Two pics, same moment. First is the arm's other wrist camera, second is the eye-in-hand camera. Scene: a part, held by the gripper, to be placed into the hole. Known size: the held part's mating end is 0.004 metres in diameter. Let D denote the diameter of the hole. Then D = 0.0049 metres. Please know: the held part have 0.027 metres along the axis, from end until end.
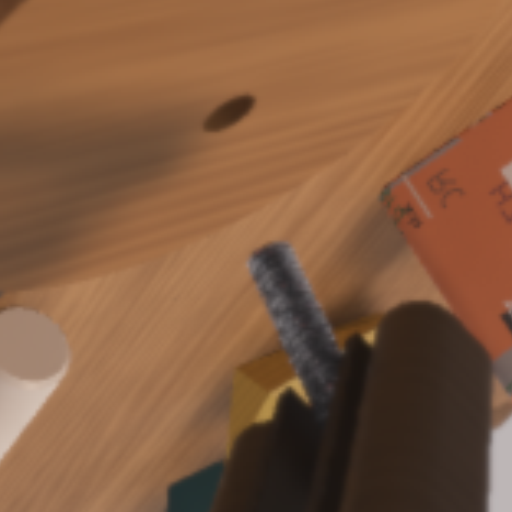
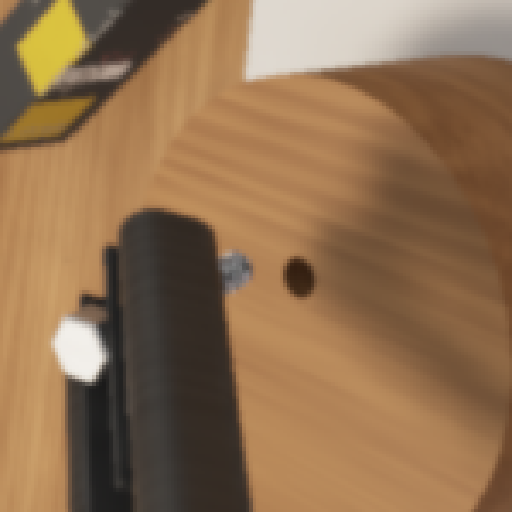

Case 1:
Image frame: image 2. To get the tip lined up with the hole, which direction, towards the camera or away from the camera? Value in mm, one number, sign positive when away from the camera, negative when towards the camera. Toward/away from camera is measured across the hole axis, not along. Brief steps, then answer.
Image 2: tip at (238, 267), hole at (299, 277)
Image 1: tip at (268, 254), hole at (229, 113)
Let g be the gap along the axis, d the offset away from image 2's camera, and s the offset downward in image 2
s ≈ -2.5 mm
In image 2 it looks 6.1 mm out along the axis: 0.71 g + 0.71 d + 0.01 s = 6.1
In image 1 it looks -3.4 mm across the axis (right is positive): 0.97 d + 0.23 s = -3.4
Solving: g = 11.5 mm, d = -2.9 mm
So: 2.9
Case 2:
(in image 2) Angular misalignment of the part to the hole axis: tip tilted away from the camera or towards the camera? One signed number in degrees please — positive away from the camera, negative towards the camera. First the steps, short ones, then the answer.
Tip at (238, 267)
20 mm back along its center line: (125, 326)
If it were straight, that would be at (96, 297)
The difference has a component of 17.6 px towards the camera
At about 6.15 px/mm, that's 17.6 / 6.15 = 2.9 mm
Its rear end leans asin(2.9 / 20) = 8° that way, so its tip points away from the camera
So: 8
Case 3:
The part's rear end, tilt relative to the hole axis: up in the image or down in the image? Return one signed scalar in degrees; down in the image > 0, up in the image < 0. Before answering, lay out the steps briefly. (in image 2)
Tip at (238, 267)
20 mm back along its center line: (125, 326)
If it were straight, that would be at (96, 297)
The difference has a component of 34.4 px down in the image
At about 9.94 px/mm, that's 34.4 / 9.94 = 3.5 mm
Its rear end leans asin(3.5 / 20) = 10° that way, so its tip points up in the image
So: 10
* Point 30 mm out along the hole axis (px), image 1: (425, 421)
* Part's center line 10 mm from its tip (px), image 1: (316, 357)
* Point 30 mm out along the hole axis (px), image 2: (96, 322)
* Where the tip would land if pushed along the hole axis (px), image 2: (311, 252)
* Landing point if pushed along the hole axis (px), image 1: (199, 142)
